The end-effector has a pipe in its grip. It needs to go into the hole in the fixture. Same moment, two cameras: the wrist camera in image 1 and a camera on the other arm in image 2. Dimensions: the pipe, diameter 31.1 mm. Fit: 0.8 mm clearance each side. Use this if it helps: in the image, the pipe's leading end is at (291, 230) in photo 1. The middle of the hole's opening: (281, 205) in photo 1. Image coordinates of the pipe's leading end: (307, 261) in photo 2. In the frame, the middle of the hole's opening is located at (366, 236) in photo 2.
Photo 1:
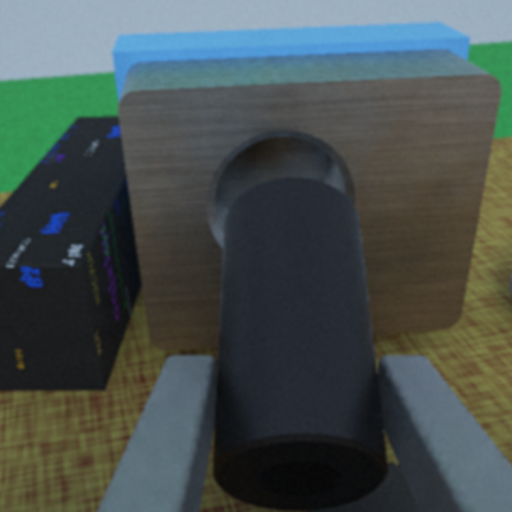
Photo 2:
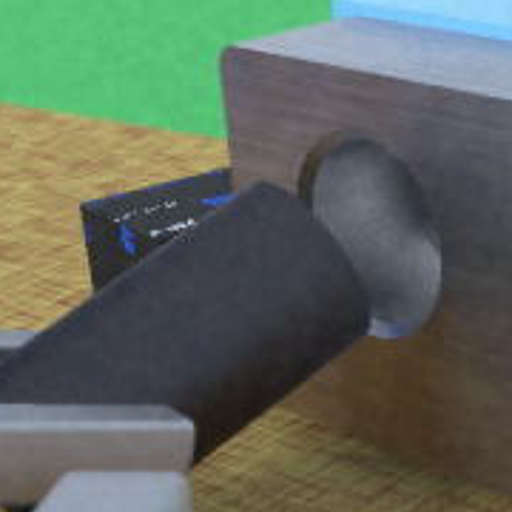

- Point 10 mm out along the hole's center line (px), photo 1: (287, 222)
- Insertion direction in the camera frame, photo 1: [-0.11, -0.57, 0.81]
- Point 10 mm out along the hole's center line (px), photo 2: (321, 251)
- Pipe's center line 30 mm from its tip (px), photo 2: (166, 365)
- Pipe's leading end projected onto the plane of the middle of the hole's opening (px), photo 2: (368, 239)
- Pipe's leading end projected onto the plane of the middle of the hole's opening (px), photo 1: (283, 207)
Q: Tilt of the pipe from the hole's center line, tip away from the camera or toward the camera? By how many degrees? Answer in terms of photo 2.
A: Toward, 14°
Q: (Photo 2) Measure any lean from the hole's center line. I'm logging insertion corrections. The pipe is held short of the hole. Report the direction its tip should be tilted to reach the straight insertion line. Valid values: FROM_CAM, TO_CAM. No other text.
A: FROM_CAM
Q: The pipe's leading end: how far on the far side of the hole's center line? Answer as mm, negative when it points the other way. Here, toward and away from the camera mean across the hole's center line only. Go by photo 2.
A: 0
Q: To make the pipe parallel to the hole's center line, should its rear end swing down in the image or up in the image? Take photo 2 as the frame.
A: Up
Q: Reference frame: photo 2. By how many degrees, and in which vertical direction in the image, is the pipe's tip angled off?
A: 16° up
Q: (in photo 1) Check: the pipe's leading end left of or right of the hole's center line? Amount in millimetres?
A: 0 mm
